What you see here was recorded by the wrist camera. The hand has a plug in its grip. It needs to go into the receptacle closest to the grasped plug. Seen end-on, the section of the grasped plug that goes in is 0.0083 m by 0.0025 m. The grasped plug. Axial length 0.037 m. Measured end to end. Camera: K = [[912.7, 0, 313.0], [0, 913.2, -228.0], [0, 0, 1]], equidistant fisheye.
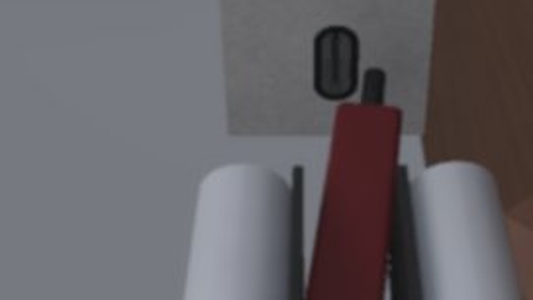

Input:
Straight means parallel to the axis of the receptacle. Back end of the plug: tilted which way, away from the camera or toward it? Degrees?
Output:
Away from the camera, 10.2°

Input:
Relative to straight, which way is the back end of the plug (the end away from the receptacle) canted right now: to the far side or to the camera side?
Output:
Far side

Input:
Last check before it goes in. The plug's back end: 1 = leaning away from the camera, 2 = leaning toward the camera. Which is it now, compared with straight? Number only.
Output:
1

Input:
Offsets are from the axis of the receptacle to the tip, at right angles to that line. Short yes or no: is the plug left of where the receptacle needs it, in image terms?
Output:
No

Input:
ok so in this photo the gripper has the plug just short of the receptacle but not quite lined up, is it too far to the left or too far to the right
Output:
too far to the right

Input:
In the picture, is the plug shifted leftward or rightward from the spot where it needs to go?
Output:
It's shifted rightward.

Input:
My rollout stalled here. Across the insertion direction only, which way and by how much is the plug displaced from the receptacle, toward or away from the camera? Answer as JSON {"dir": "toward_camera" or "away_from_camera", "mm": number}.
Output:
{"dir": "away_from_camera", "mm": 2.5}

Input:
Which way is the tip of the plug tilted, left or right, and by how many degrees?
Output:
Right, 8.7 degrees

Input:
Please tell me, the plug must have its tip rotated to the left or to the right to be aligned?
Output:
To the left.

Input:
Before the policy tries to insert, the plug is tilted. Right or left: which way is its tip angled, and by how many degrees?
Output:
Right, 8.7 degrees
